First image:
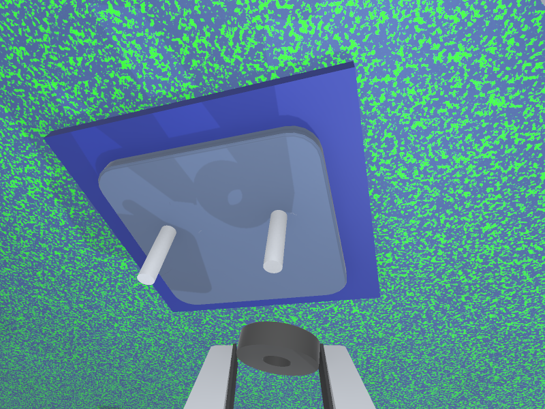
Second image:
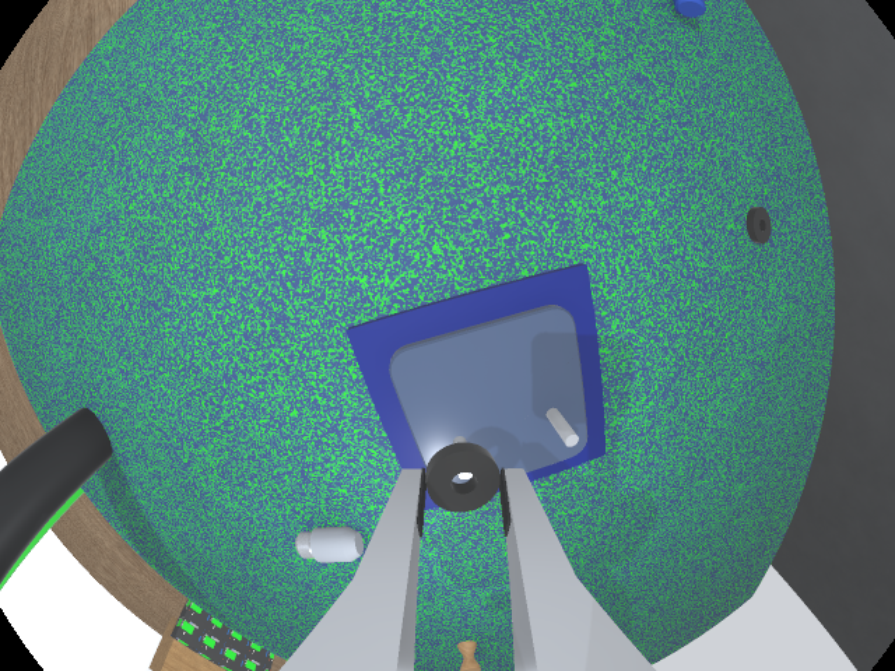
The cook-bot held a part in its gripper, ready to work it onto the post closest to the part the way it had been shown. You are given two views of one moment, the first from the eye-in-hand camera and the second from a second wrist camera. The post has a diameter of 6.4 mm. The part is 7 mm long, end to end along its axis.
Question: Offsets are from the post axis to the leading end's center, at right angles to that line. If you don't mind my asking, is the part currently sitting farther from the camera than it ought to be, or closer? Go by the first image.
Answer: farther
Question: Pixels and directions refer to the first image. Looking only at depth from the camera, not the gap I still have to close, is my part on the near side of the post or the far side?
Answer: It's on the far side.
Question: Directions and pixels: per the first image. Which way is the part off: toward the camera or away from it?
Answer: Away from the camera, 14.3 mm.
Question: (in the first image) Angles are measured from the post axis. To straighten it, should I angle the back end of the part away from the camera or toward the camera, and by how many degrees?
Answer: Toward the camera, 8 degrees
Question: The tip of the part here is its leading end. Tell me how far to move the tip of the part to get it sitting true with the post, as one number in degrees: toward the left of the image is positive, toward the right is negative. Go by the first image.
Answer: 3°
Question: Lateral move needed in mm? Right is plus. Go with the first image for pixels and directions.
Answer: -4.6 mm
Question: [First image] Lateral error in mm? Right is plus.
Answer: 4.6 mm
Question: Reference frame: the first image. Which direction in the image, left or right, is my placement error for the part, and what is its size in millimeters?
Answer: Right, 4.6 mm
